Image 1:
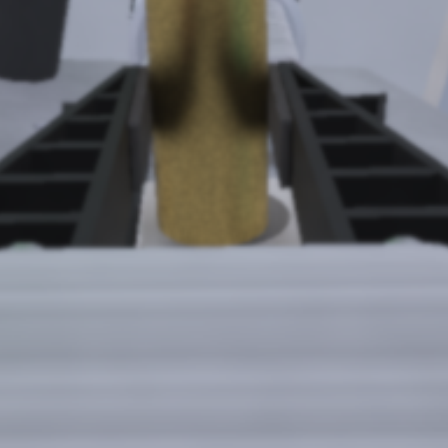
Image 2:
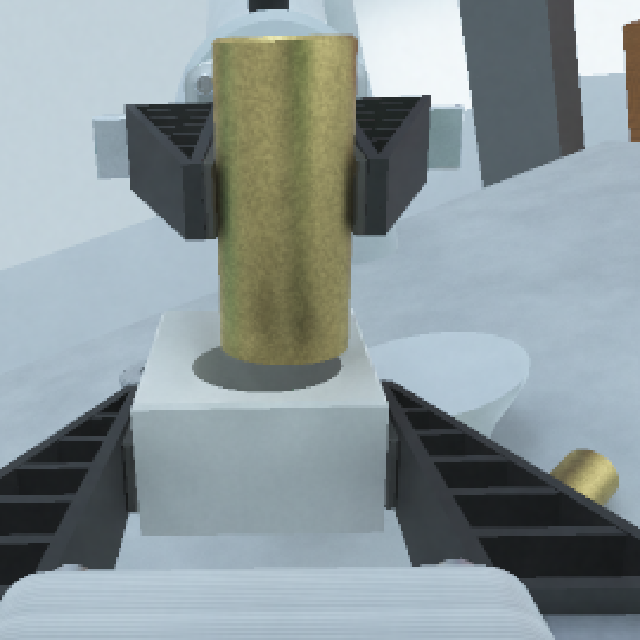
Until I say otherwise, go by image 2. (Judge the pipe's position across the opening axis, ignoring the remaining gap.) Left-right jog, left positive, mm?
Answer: 3.0 mm

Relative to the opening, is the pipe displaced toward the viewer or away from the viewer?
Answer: Away from the viewer
